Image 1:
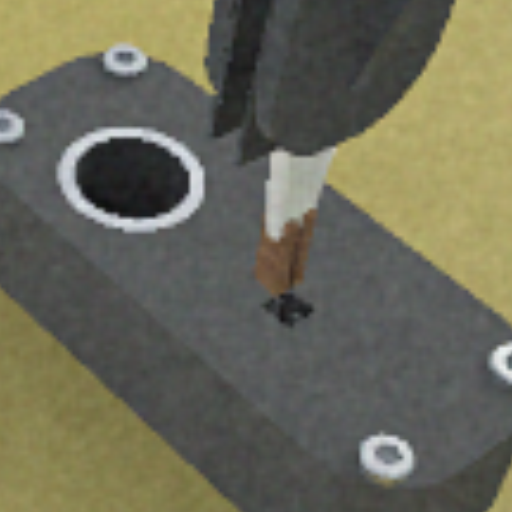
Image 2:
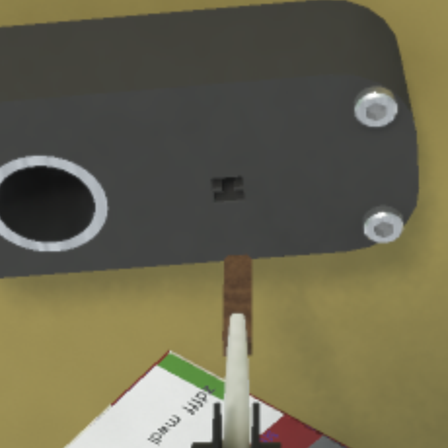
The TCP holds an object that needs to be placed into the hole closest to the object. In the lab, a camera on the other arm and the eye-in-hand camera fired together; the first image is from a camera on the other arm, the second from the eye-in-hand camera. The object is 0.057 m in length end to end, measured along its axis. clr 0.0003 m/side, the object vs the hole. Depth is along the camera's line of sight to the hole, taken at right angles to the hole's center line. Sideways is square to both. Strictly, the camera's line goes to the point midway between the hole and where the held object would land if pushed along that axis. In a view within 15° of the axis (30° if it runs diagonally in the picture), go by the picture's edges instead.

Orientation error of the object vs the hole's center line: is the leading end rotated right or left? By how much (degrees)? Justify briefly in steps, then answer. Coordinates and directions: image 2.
Leading end at (238, 261)
20 mm back along its center line: (237, 396)
If it were straight, that would be at (235, 389)
The difference has a component of 2.2 px right
At about 8.29 px/mm, that's 2.2 / 8.29 = 0.3 mm
Its rear end leans asin(0.3 / 20) = 1° that way, so its leading end points left
=> 1° left

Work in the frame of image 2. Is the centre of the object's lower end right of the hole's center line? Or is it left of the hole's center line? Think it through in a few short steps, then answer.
Leading end at (238, 261), hole at (228, 190)
Gap along the axis ≈ 8.3 mm
Pushed straight in, it lands at (239, 216)
Its miss has a component of 11.5 px right
Scale that way ≈ 6.96 px/mm
Offset = 11.5 / 6.96 = 1.7 mm
=> right

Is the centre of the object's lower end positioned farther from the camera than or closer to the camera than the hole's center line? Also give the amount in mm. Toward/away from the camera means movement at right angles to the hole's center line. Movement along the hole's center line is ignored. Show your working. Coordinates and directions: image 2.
Image 2: leading end at (238, 261), hole at (228, 190)
Image 1: leading end at (276, 285), hole at (288, 307)
Let g be the gap along the axis, d the offset away from image 2's camera, and s the offset to the right in image 2
s ≈ 1.7 mm
In image 2 it looks 9.3 mm out along the axis: 0.68 g + 0.74 d - 0.01 s = 9.3
In image 1 it looks 2.0 mm out along the axis: 0.67 g - 0.56 d - 0.48 s = 2.0
Solving: g = 8.3 mm, d = 4.9 mm
=> 4.9 mm farther

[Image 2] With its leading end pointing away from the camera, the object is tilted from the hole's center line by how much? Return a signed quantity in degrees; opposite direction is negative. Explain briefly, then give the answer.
Leading end at (238, 261)
20 mm back along its center line: (237, 396)
If it were straight, that would be at (235, 389)
The difference has a component of 7.9 px farther from the camera
At about 5.7 px/mm, that's 7.9 / 5.7 = 1.4 mm
Its rear end leans asin(1.4 / 20) = 4° that way, so its leading end points closer to the camera
=> -4

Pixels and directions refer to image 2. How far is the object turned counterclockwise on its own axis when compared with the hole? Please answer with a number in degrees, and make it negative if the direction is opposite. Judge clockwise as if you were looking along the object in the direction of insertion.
-6
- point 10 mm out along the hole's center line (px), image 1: (304, 249)
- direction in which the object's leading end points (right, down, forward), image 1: [0.08, 0.65, 0.75]
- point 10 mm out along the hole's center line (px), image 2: (226, 243)
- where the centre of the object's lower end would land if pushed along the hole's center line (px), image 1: (263, 332)

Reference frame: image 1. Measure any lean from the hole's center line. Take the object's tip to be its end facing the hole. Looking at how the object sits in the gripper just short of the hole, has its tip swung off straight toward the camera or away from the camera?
Its tip has swung 4° away from the camera.

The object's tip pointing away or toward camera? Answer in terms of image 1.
away
